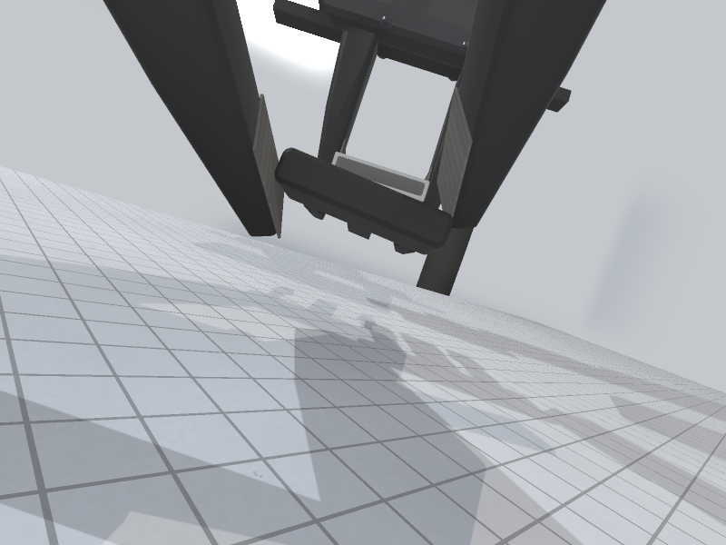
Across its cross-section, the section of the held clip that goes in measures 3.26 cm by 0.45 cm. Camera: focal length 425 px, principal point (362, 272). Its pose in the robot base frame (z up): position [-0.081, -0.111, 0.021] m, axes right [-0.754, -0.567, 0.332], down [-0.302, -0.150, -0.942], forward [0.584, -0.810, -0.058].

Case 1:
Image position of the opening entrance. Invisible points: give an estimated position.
(379, 176)
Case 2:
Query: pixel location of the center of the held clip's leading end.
(361, 228)
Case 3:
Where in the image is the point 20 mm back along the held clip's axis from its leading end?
(362, 216)
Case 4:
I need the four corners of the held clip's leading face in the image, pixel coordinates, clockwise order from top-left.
(318, 202), (410, 241), (404, 255), (312, 216)
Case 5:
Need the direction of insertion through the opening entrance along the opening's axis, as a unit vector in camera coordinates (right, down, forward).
[-0.02, 0.05, 1.00]
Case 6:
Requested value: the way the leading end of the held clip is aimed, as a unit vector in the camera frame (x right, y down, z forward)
[-0.02, 0.04, 1.00]
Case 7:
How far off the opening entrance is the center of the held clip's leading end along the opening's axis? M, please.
0.0264 m
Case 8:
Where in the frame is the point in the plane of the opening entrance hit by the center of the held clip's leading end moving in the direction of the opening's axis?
(360, 240)
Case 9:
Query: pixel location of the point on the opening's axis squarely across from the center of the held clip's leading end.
(384, 151)
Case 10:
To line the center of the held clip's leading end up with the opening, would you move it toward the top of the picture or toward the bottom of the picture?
up
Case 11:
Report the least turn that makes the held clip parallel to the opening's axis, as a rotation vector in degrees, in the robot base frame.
[0, 0, 0]
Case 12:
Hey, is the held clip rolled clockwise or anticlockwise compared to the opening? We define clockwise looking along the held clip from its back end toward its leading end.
clockwise
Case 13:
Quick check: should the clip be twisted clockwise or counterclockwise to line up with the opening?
counterclockwise
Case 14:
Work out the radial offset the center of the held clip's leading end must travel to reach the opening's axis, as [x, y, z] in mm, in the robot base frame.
[2.5, -1.5, 24.0]
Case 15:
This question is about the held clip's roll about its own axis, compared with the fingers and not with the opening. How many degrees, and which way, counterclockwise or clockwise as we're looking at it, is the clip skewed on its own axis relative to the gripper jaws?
25 degrees clockwise
